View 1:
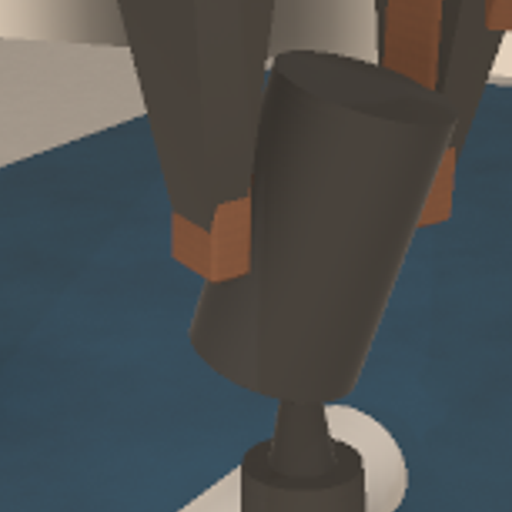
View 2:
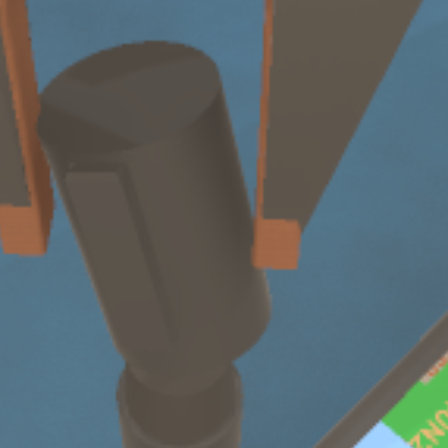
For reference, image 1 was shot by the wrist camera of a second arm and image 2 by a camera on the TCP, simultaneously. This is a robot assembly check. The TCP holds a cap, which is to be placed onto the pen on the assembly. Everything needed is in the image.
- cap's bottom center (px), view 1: [272, 356]
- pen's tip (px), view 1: [300, 394]
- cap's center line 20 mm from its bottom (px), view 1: [325, 202]
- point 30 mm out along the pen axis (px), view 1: [296, 144]
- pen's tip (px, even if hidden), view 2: [177, 315]
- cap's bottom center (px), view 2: [190, 316]
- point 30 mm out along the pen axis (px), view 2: [171, 175]
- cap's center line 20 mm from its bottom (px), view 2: [154, 192]
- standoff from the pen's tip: 4.5 mm
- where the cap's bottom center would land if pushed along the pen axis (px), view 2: [191, 334]
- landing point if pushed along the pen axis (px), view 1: [273, 391]

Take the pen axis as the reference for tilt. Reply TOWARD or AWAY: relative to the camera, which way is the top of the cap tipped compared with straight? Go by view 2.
AWAY

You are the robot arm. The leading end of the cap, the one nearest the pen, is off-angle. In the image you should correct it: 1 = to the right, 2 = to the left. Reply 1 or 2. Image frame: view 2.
2

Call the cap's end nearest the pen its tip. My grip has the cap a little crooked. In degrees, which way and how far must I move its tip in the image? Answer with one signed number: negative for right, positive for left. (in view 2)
10°

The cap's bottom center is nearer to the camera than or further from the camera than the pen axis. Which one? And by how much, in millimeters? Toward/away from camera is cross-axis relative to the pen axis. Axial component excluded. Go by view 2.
2.9 mm nearer

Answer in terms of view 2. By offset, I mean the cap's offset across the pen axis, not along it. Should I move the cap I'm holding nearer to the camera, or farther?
I should move it farther.
